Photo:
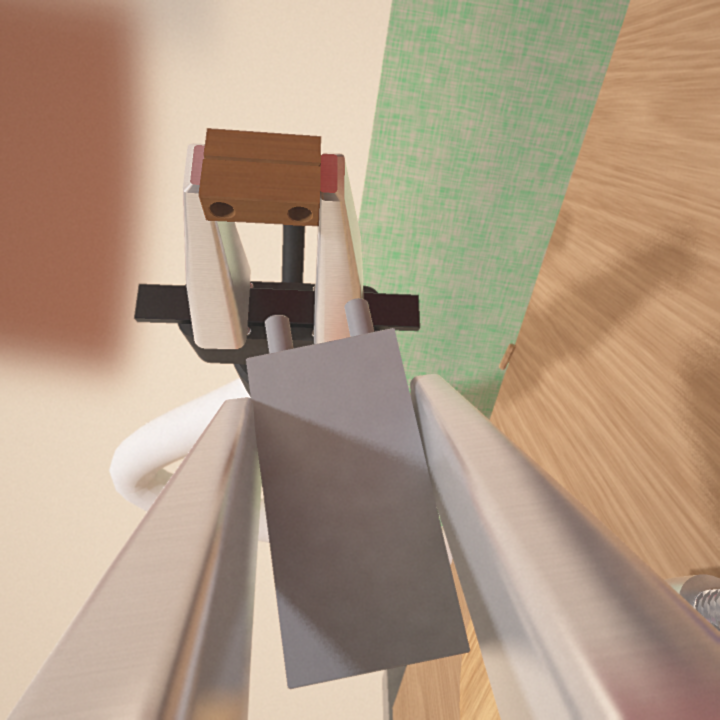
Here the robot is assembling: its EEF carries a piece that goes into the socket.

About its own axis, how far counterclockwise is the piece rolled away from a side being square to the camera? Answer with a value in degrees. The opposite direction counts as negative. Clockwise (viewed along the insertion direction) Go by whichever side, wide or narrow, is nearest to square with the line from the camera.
4

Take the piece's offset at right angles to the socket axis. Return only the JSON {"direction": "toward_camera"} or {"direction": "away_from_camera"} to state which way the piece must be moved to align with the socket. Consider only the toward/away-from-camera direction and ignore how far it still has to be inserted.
{"direction": "toward_camera"}

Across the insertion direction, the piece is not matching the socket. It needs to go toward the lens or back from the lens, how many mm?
Toward the lens, 1.4 mm.

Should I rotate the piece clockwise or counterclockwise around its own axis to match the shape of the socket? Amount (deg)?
clockwise, 10°

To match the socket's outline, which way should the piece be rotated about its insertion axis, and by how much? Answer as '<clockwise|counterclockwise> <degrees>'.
clockwise 10

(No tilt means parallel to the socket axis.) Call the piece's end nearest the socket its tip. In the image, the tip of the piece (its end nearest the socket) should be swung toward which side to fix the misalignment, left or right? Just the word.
right

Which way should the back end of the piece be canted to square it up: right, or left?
It should be canted left.

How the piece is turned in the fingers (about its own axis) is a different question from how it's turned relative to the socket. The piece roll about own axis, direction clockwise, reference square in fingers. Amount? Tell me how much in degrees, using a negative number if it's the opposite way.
-5
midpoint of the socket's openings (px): (261, 212)
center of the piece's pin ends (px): (316, 310)
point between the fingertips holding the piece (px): (335, 412)
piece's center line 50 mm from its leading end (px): (352, 510)
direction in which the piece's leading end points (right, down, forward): [-0.19, -0.93, 0.32]
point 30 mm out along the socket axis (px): (254, 313)
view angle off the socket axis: 54°
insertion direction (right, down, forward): [-0.01, -0.94, 0.35]
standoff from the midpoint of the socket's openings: 27.6 mm
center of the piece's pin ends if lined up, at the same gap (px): (254, 304)
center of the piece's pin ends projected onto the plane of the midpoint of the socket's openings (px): (318, 220)
